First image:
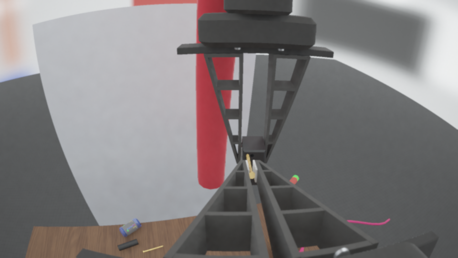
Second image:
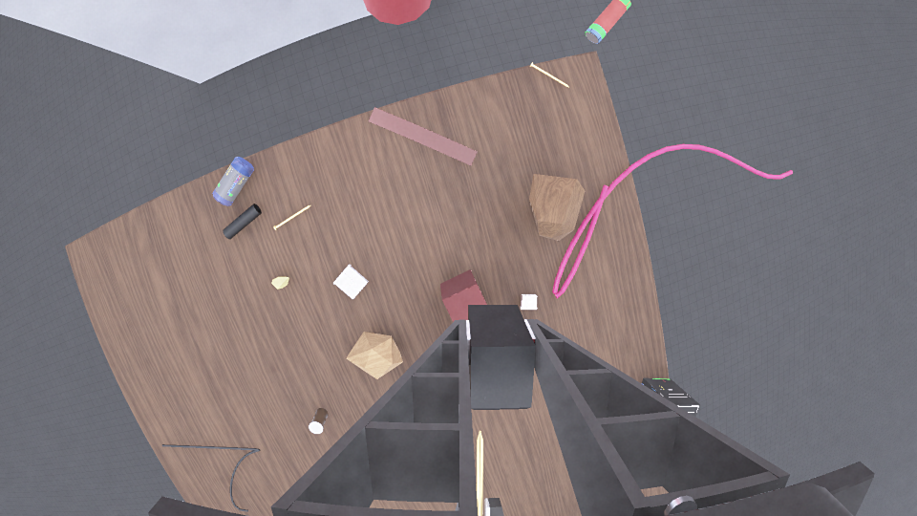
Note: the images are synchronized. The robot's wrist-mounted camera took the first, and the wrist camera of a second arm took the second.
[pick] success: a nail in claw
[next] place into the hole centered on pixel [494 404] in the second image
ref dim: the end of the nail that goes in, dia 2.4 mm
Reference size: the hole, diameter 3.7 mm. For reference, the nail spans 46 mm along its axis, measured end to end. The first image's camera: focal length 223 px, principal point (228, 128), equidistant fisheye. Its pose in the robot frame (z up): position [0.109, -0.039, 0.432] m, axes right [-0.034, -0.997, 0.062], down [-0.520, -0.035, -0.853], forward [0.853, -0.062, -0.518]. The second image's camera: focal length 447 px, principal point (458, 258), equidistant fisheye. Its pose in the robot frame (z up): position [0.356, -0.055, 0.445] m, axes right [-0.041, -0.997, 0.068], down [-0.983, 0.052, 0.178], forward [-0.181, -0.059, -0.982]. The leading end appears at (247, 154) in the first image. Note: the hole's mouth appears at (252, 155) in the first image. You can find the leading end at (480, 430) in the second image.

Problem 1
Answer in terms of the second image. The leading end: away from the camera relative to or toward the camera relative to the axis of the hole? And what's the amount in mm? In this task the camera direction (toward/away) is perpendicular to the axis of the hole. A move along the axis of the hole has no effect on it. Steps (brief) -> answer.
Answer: The second image: leading end at (480, 430), hole at (494, 404)
The first image: leading end at (247, 154), hole at (252, 155)
Let g be the gap along the axis, d the offset away from the second image's camera, and s the offset to the right in the second image
s ≈ -4.8 mm
In the second image it looks 9.8 mm out along the axis: 0.87 g - 0.49 d - 0.01 s = 9.8
In the first image it looks -1.8 mm out along the axis: 0.63 g + 0.77 d + 0.06 s = -1.8
Solving: g = 6.9 mm, d = -7.6 mm
=> 7.6 mm toward
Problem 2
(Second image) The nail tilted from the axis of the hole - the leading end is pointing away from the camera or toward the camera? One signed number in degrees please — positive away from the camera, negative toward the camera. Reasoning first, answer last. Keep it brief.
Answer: Leading end at (480, 430)
30 mm back along its center line: (479, 506)
If it were straight, that would be at (478, 493)
The difference has a component of 16.2 px toward the camera
At about 1.69 px/mm, that's 16.2 / 1.69 = 9.6 mm
Its tail end leans asin(9.6 / 30) = 19° that way, so its leading end points away from the camera
=> 19
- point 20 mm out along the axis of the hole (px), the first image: (253, 169)
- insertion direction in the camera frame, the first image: [0.01, -0.53, 0.85]
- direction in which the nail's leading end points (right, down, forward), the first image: [0.01, -0.23, 0.97]
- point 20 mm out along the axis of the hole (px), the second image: (492, 448)
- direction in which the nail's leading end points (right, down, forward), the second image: [0.00, -0.99, 0.14]
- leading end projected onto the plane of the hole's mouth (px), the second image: (480, 414)
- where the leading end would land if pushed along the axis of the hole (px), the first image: (246, 149)
